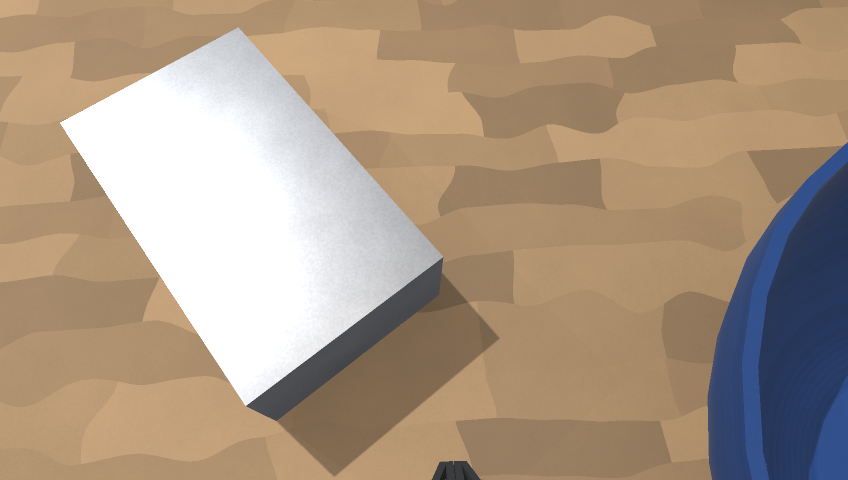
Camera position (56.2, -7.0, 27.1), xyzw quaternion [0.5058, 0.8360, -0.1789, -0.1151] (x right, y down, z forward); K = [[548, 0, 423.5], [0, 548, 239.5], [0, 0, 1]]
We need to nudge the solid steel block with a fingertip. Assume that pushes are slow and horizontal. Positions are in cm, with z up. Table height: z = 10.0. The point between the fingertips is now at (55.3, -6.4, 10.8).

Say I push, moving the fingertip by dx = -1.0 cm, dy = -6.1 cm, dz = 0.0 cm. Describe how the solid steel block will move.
It slides, and turns clockwise by about 10° (seen from above).

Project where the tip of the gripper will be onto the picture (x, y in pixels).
(286, 333)

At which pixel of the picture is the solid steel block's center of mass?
(256, 211)

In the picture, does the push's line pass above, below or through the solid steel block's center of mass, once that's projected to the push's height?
Below it
